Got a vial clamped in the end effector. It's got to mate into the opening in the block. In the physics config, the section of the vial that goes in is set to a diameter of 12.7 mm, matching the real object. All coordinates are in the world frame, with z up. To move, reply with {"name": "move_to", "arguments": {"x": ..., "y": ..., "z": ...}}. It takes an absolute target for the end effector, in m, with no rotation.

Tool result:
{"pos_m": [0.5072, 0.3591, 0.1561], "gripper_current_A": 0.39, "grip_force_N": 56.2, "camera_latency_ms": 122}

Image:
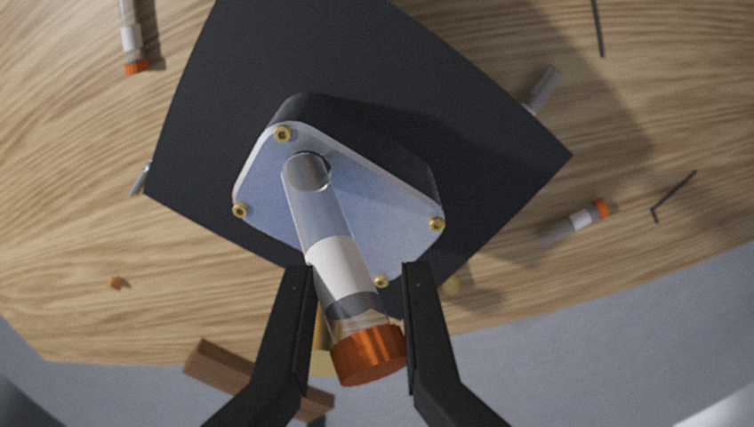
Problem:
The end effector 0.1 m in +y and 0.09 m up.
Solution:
{"name": "move_to", "arguments": {"x": 0.5072, "y": 0.4591, "z": 0.2461}}

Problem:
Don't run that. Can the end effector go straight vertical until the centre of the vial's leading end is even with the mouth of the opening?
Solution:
{"name": "move_to", "arguments": {"x": 0.5072, "y": 0.3591, "z": 0.1521}}
